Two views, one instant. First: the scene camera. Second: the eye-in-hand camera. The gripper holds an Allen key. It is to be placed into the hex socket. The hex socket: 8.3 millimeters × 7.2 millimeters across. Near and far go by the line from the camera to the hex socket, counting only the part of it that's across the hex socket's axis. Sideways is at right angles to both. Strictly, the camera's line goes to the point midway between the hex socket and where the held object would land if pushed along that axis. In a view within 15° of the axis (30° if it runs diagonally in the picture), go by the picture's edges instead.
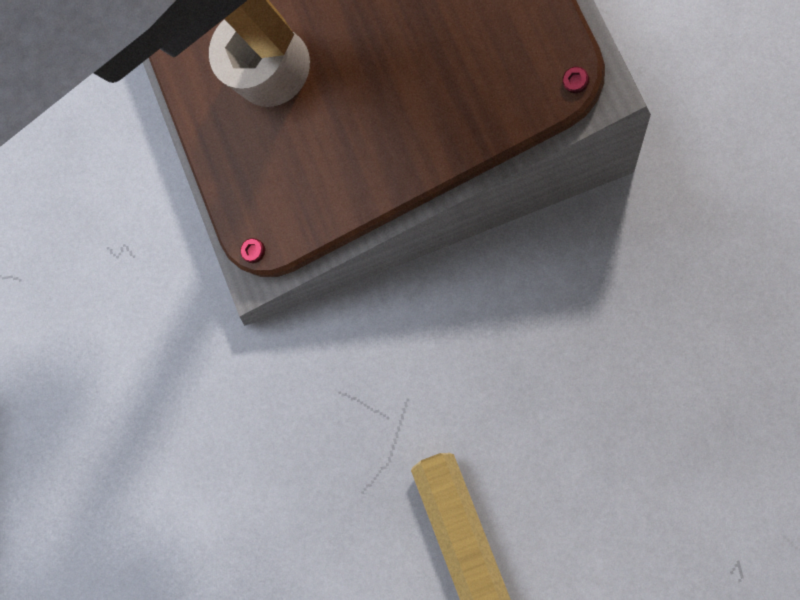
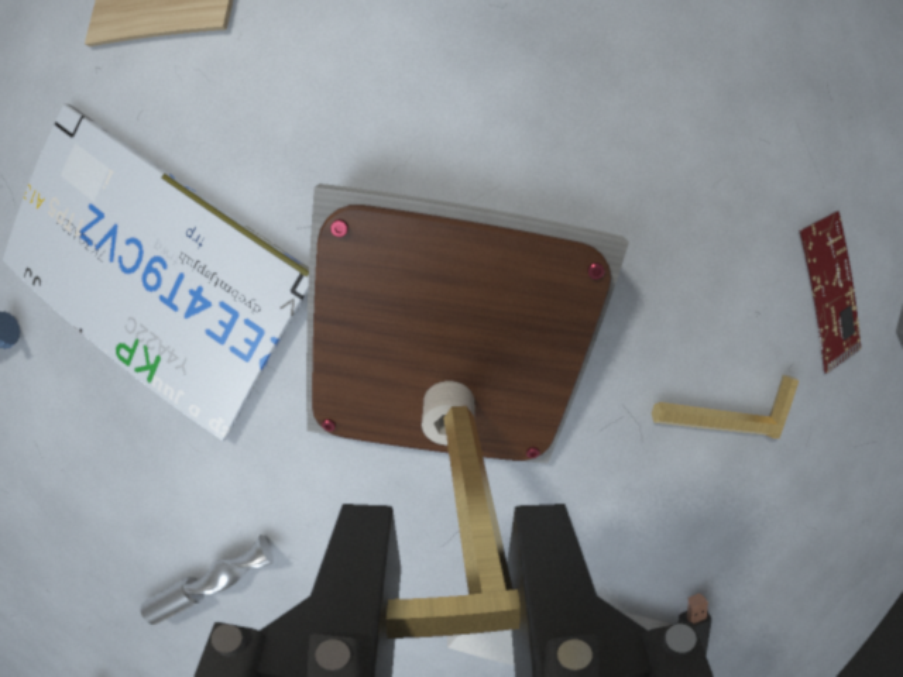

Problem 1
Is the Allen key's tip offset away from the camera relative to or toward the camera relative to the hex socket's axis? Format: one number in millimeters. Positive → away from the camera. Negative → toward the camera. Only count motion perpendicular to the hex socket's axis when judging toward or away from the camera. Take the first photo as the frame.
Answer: -3.7
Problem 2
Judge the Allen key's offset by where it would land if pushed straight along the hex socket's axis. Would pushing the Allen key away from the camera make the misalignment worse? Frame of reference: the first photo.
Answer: No
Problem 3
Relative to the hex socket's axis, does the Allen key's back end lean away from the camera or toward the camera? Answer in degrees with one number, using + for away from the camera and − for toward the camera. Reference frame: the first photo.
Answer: -7
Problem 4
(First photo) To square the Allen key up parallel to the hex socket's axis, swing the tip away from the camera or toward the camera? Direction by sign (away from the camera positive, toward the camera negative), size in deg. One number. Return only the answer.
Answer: -7
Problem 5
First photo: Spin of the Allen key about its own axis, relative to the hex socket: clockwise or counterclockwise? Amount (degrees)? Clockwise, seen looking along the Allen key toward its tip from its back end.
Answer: counterclockwise, 10°
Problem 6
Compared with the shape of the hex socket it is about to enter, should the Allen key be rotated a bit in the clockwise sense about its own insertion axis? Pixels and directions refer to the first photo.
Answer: Yes
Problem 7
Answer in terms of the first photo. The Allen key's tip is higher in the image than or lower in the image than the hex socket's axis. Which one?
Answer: higher
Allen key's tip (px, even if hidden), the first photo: x=272, y=38
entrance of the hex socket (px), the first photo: x=247, y=47
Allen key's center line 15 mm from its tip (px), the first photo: x=244, y=6
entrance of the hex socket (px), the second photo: x=448, y=425
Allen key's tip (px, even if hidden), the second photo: x=458, y=415
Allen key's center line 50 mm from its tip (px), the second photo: x=487, y=575
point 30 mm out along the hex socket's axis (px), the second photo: x=447, y=514
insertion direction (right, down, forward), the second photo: [0.00, -0.49, 0.87]
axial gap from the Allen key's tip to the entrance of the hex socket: 1.6 mm
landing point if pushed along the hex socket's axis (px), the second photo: x=458, y=411
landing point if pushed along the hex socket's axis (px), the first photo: x=276, y=41
